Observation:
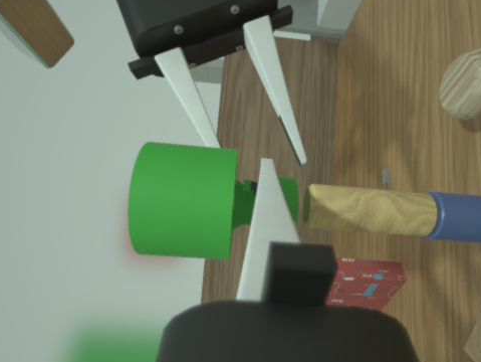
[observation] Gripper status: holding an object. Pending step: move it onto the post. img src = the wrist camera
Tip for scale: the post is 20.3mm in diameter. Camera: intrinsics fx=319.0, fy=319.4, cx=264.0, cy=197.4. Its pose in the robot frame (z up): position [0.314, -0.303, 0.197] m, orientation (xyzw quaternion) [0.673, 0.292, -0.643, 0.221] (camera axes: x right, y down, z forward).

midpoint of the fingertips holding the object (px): [262, 191]
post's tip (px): [306, 205]
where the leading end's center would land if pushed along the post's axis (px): [305, 210]

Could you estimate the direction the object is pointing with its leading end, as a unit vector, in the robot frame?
[0.00, 0.00, -1.00]
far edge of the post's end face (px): [302, 205]
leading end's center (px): [292, 209]
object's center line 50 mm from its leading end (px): [182, 200]
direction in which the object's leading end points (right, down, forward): [0.99, 0.08, 0.08]

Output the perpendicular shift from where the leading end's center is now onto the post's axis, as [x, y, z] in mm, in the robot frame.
[0.1, 2.9, 0.0]
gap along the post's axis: 0.0059 m

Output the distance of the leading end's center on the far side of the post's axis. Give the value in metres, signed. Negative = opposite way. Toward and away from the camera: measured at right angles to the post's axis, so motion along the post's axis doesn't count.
0.0020
